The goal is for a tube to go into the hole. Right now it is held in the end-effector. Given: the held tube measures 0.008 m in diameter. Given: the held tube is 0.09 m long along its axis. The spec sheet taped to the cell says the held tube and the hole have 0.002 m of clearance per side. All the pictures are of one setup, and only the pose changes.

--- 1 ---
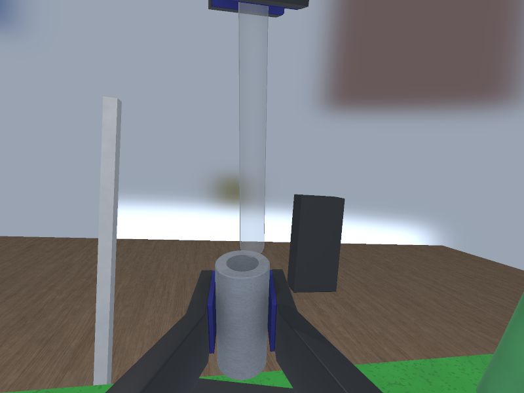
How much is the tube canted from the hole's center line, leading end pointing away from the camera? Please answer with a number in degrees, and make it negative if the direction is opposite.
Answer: -2.0
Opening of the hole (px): (242, 262)
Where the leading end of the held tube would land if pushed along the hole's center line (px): (251, 276)

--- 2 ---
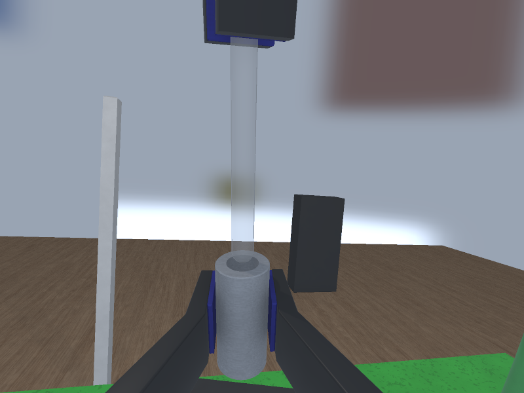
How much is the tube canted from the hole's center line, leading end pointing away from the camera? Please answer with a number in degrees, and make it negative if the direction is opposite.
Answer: 0.0
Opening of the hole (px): (242, 262)
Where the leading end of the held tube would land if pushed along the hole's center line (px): (242, 262)

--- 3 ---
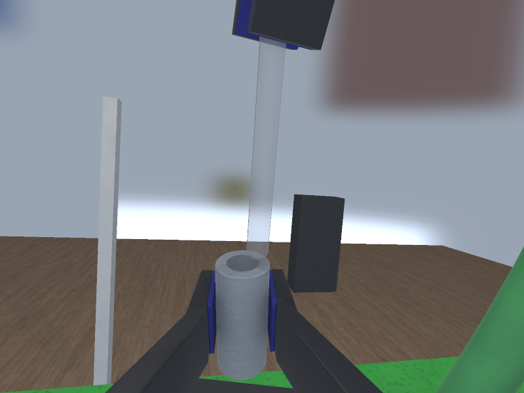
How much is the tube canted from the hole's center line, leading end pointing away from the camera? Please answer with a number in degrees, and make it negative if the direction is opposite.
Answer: -0.9
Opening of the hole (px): (242, 262)
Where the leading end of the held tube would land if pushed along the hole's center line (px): (256, 261)

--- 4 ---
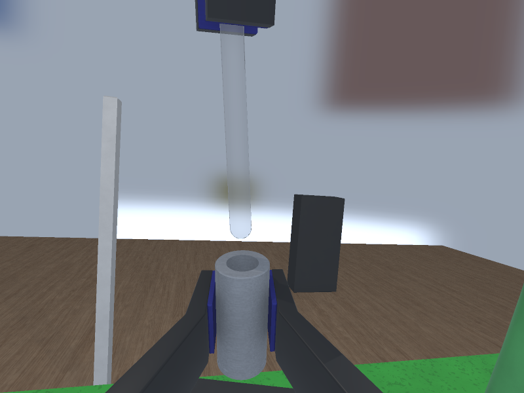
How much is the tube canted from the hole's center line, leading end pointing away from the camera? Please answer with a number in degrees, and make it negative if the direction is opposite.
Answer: -9.3
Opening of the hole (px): (242, 262)
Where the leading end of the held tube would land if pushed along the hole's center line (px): (241, 257)

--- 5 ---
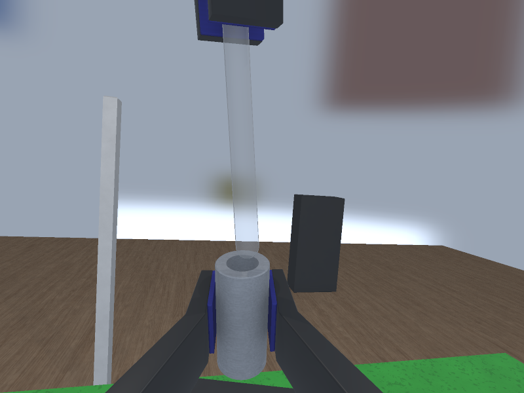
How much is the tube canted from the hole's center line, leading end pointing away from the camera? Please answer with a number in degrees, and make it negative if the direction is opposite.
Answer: -9.5
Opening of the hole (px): (242, 262)
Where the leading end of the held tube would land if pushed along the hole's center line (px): (247, 270)

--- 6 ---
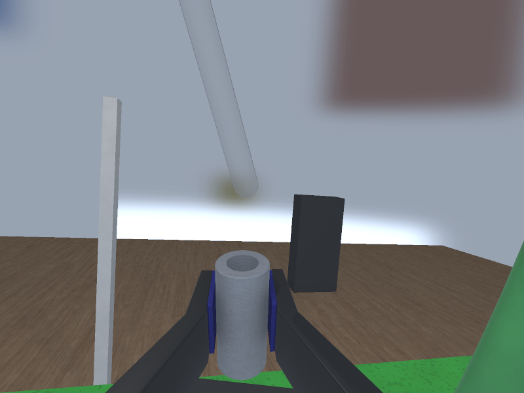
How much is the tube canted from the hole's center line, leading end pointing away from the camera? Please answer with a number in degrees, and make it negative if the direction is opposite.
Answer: 3.6
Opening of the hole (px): (242, 262)
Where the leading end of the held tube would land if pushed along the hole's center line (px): (248, 269)

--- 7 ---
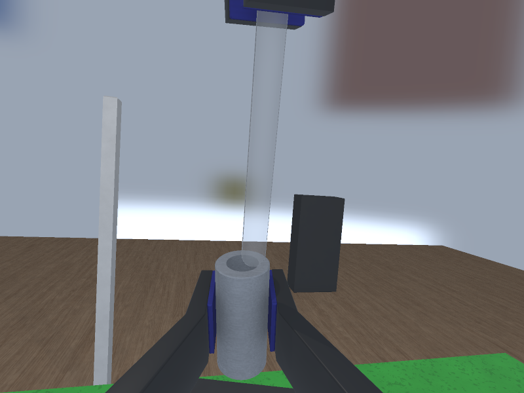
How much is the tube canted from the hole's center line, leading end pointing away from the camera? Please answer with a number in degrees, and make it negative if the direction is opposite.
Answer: 1.7
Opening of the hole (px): (242, 262)
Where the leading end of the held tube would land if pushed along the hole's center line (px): (252, 276)
